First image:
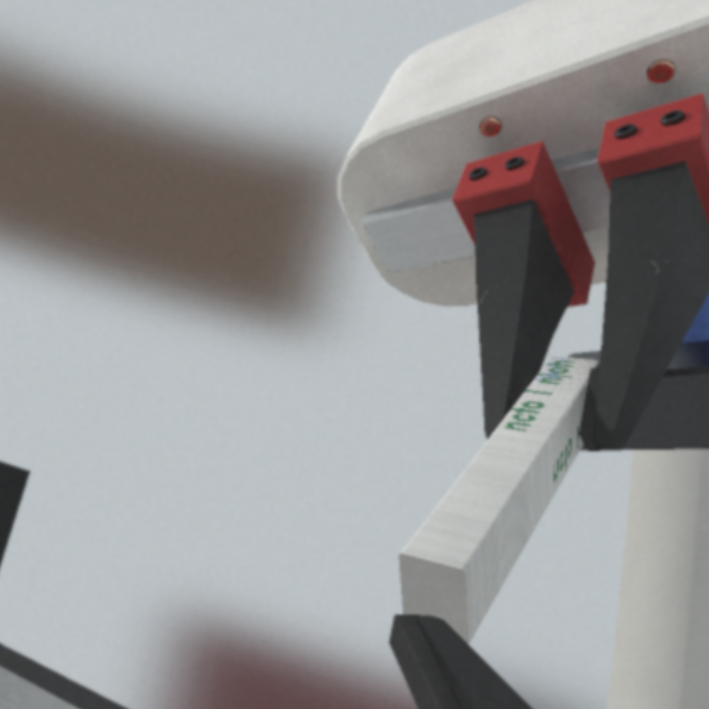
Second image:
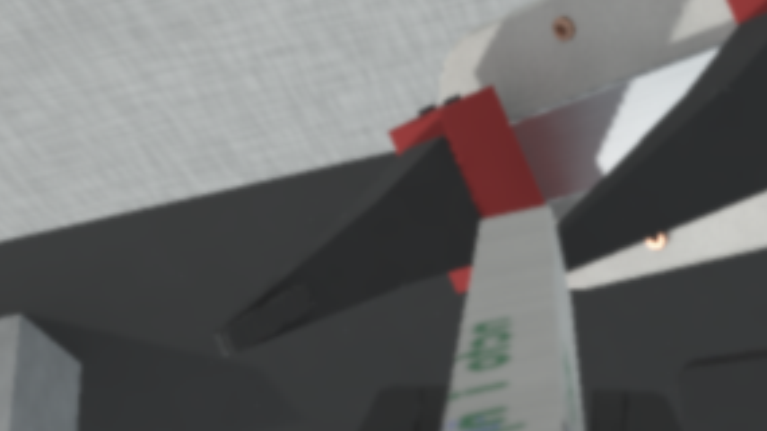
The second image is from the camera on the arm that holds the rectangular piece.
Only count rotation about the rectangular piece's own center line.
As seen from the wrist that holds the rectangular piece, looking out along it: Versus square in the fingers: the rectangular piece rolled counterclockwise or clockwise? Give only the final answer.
counterclockwise

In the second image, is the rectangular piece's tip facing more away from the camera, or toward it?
away

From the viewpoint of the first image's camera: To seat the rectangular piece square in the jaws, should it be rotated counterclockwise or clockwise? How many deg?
counterclockwise, 14 degrees

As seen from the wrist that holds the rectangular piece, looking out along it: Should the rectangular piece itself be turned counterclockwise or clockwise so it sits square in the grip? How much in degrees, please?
clockwise, 14 degrees

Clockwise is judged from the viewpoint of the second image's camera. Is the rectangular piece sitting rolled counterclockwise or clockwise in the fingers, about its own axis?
counterclockwise
